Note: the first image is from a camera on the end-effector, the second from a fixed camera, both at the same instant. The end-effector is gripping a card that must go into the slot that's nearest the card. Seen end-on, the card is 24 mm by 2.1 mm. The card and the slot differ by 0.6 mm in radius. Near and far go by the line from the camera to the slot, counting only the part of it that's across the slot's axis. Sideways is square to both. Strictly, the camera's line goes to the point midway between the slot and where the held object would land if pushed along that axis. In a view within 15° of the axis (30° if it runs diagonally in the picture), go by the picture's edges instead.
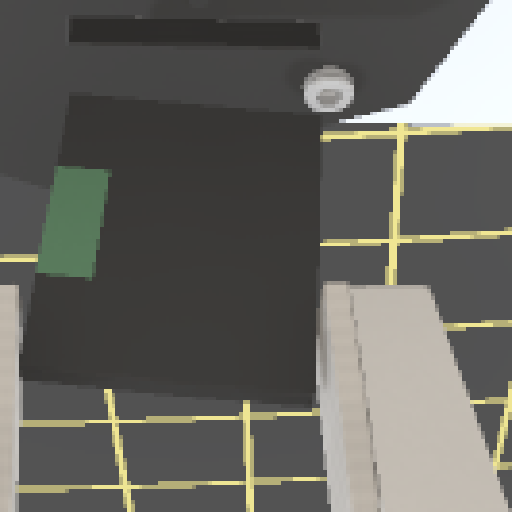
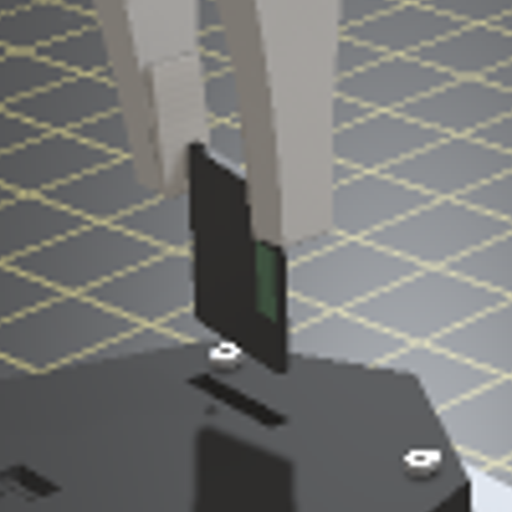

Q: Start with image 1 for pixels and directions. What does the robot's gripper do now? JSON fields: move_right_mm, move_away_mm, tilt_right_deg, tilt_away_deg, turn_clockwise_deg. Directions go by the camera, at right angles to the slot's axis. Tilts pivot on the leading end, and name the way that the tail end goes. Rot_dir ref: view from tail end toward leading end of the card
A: {"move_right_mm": 0.3, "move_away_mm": -1.7, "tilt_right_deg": 5, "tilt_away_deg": 1, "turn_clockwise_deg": 0}
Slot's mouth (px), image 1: [196, 33]
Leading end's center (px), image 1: [195, 110]
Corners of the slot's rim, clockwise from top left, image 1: [69, 18], [323, 24], [320, 48], [69, 43]
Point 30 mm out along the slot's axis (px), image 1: [202, 271]
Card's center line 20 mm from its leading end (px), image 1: [178, 273]
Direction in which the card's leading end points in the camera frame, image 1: [0.12, -0.68, 0.73]
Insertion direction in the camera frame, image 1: [0.03, -0.68, 0.73]
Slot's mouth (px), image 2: [237, 400]
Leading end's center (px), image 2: [242, 345]
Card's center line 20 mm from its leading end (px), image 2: [237, 235]
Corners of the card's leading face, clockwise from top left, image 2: [195, 320], [206, 315], [290, 371], [278, 376]
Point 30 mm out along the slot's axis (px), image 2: [220, 229]
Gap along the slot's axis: 9.1 mm
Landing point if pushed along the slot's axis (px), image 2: [247, 396]
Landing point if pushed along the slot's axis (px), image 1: [193, 46]
